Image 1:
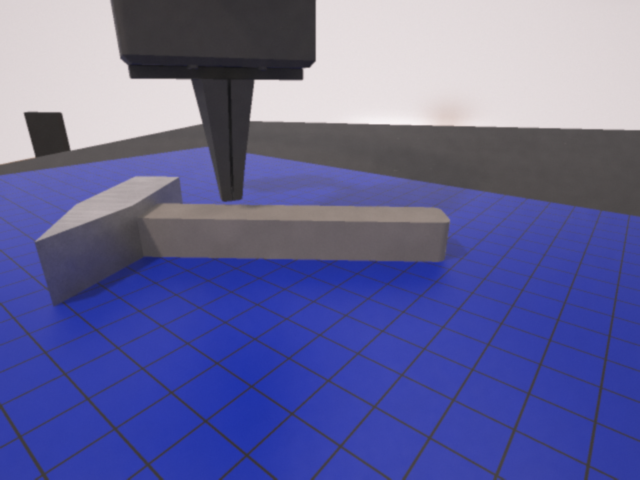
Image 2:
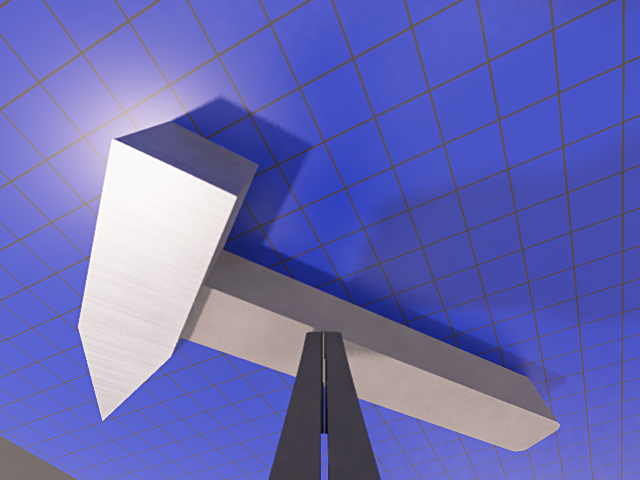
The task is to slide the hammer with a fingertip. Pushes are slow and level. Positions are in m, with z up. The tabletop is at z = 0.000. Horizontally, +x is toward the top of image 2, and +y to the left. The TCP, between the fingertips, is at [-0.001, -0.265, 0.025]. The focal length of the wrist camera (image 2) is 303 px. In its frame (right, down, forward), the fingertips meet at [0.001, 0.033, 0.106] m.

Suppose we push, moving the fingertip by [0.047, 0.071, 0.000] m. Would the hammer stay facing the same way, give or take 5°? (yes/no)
no
